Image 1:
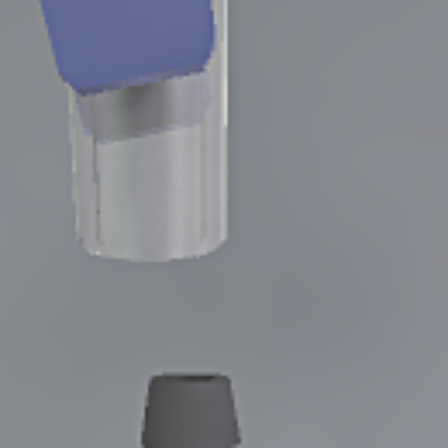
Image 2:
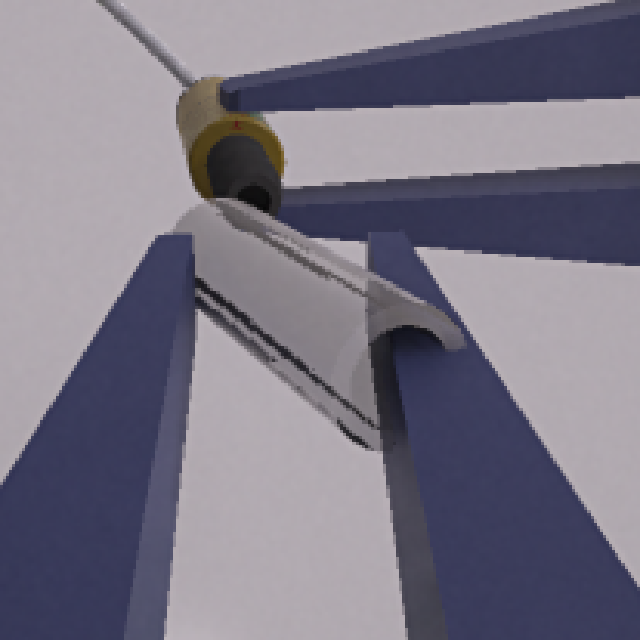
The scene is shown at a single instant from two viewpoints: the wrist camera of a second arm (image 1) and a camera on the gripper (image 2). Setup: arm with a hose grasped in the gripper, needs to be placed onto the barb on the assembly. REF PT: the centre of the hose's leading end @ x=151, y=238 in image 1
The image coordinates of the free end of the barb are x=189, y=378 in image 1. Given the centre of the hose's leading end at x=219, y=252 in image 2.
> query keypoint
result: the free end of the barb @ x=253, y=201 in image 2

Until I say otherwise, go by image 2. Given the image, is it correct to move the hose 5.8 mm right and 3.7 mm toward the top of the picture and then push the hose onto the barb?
No. Tilt the hose's back end 16° left, pivoting on its leading end. Then make that move, and push it straight on.
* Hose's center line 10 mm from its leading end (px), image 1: x=148, y=131
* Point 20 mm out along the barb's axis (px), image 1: x=186, y=159
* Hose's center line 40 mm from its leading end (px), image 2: x=358, y=349
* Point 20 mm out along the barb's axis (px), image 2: x=269, y=238
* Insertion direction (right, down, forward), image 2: [-0.12, -0.27, 0.96]
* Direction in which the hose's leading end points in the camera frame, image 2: [-0.39, -0.24, 0.89]
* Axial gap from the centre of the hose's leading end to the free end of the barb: 12.9 mm
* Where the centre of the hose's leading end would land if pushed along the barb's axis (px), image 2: x=212, y=228
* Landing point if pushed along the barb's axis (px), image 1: x=154, y=371
